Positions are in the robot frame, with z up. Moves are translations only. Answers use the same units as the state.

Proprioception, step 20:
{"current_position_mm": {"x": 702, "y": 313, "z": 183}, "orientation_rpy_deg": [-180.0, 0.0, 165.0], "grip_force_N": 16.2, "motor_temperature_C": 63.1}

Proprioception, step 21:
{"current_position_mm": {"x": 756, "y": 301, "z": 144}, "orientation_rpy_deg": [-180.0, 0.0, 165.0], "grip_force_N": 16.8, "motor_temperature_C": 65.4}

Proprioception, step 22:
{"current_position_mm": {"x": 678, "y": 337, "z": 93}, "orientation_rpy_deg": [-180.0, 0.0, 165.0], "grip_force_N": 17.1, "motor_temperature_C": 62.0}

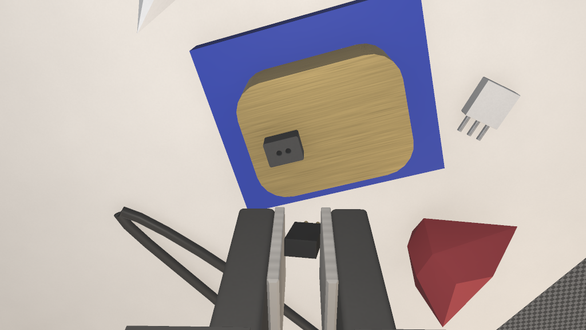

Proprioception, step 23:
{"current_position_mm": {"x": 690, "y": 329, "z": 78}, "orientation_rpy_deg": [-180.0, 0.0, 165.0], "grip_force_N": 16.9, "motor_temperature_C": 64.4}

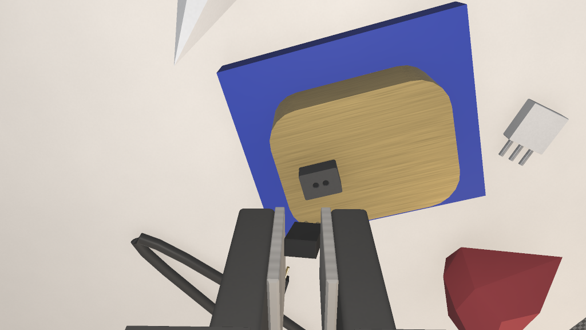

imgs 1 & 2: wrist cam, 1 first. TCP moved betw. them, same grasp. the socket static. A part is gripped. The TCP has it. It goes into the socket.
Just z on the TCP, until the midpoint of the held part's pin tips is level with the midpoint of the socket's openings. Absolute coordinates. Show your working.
Now at {"x": 690, "y": 329, "z": 78}
Move by {"x": 0, "y": 0, "z": -23}
x: 690 + 0 = 690
y: 329 + 0 = 329
z: 78 - 23 = 55
Answer: {"x": 690, "y": 329, "z": 55}
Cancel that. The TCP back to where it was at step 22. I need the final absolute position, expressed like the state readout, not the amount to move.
{"x": 678, "y": 337, "z": 93}
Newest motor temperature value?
64.4 C
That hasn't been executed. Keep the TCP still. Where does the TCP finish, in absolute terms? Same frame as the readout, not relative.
{"x": 690, "y": 329, "z": 78}
